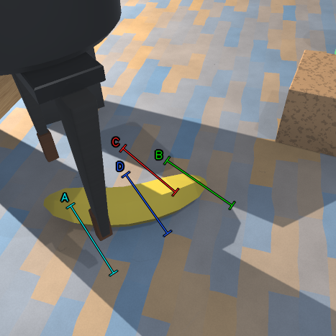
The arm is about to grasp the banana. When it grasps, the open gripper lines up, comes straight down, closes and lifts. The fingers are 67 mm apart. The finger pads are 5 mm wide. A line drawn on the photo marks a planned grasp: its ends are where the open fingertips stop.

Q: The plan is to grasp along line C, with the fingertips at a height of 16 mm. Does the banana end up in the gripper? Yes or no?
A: No
